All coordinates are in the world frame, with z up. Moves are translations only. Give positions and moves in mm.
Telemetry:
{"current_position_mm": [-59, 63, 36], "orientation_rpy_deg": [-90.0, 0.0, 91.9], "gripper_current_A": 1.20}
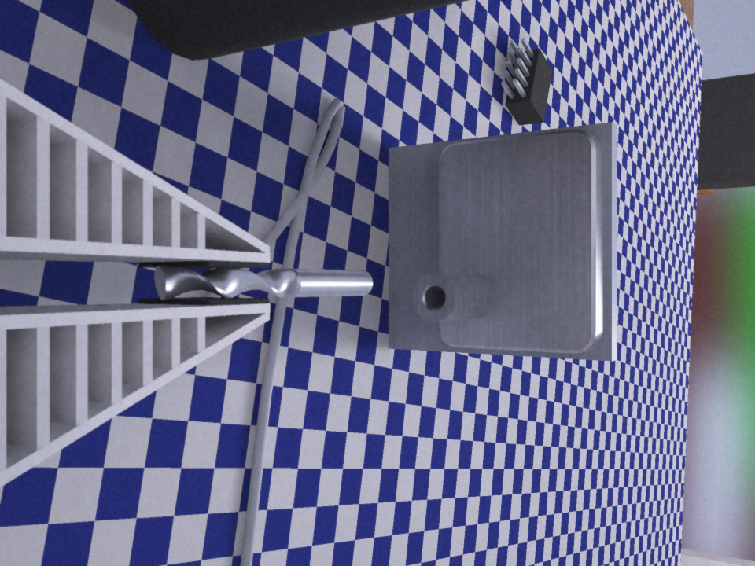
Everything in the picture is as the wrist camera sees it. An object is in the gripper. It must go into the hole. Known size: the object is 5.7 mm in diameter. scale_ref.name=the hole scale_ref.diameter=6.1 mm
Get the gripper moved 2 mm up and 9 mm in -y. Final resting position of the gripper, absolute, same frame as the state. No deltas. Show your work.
Now at [-59, 63, 36]
Move by [0, -9, 2]
x: -59 + 0 = -59
y: 63 - 9 = 54
z: 36 + 2 = 38
So: [-59, 54, 38]
